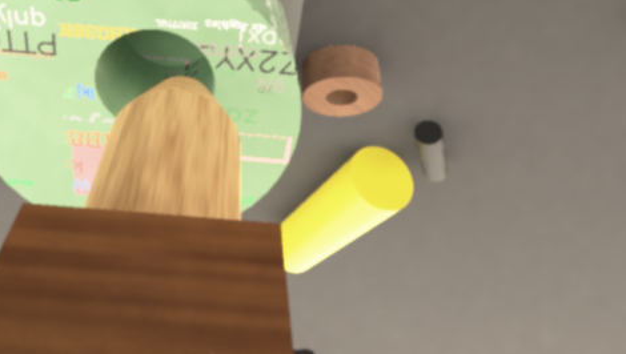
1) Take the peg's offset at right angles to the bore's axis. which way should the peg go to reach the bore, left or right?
left
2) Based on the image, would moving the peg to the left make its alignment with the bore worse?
No
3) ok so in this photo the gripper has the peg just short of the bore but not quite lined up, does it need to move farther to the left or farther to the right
farther to the left
